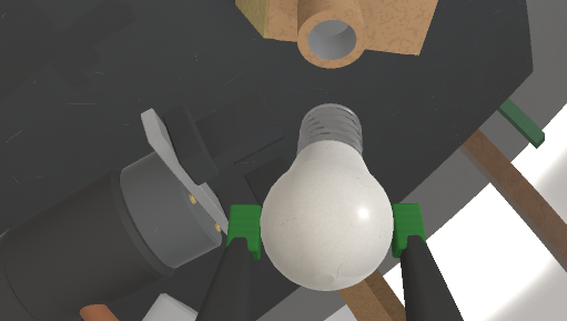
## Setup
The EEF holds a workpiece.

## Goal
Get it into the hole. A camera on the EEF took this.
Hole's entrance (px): (332, 40)
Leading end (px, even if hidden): (331, 127)
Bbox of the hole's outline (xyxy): [308, 19, 356, 60]
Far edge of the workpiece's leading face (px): (332, 149)
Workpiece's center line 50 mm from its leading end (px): (327, 216)
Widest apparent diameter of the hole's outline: 48 px
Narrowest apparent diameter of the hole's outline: 40 px
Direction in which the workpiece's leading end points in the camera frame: [0.08, -0.59, 0.80]
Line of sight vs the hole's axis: 34°
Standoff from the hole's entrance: 66.6 mm
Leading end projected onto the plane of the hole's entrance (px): (323, 40)
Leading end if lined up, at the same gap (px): (341, 128)
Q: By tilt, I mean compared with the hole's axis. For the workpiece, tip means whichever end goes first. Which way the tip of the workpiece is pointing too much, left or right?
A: It points too much to the right.
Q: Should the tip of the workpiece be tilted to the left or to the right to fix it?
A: The tip should be tilted to the left.
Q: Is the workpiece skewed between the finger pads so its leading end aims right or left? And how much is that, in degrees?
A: Right, 5°
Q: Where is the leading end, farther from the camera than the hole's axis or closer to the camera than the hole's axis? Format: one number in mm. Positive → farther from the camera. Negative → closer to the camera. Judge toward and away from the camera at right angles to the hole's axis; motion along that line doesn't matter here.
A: -0.8
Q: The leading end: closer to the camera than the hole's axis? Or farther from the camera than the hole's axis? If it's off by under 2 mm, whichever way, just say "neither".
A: neither
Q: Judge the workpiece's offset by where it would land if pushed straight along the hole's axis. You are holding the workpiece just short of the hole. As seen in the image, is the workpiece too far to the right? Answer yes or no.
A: No
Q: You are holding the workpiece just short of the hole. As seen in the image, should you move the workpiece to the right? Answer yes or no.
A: Yes
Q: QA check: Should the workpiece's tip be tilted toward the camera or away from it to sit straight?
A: The tip should be tilted 11° toward the camera.
